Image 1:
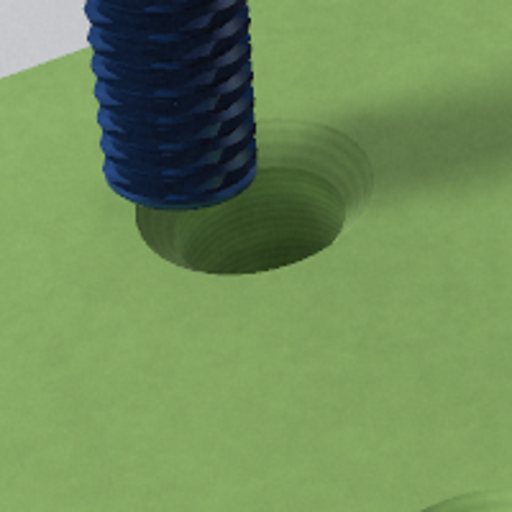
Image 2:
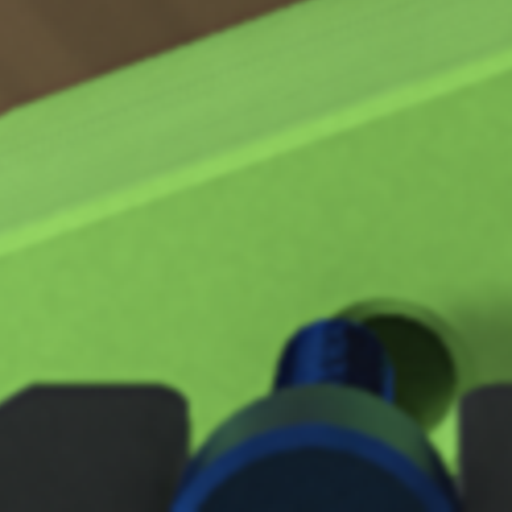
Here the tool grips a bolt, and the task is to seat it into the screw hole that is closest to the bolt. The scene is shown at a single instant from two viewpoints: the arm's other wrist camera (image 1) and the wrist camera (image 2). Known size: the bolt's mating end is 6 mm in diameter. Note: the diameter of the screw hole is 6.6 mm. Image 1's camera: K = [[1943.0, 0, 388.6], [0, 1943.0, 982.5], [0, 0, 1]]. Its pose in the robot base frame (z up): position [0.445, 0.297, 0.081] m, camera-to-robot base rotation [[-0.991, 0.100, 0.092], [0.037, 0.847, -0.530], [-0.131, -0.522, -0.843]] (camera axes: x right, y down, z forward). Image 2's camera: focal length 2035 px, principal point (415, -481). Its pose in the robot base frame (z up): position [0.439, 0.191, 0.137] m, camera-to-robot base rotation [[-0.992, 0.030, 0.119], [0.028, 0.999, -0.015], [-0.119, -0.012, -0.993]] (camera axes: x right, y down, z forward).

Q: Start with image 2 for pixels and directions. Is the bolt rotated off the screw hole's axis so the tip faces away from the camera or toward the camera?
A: away
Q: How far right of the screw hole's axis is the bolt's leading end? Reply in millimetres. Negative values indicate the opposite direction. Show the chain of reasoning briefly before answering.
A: Tip at (333, 377), screw hole at (388, 389)
Gap along the axis ≈ 0.7 mm
Pushed straight in, it lands at (336, 371)
Its miss has a component of 55.7 px left
Scale that way ≈ 20.16 px/mm
Offset = 55.7 / 20.16 = 2.8 mm
So: -2.8
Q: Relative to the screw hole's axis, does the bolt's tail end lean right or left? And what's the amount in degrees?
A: right, 4°
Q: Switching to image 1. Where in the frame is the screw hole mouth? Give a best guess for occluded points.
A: (253, 194)
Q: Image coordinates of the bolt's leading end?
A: (181, 174)
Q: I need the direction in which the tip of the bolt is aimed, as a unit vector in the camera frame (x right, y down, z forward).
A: [0.00, 0.65, 0.76]
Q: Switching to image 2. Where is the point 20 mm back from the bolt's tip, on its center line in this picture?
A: (320, 506)
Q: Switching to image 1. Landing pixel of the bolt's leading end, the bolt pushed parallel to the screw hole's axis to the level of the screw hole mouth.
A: (185, 190)
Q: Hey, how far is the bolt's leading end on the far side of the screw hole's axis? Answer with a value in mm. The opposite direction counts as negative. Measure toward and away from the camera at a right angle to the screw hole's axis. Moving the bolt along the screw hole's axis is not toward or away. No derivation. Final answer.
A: 1.2
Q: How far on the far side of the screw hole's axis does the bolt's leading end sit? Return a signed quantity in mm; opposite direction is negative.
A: 1.2
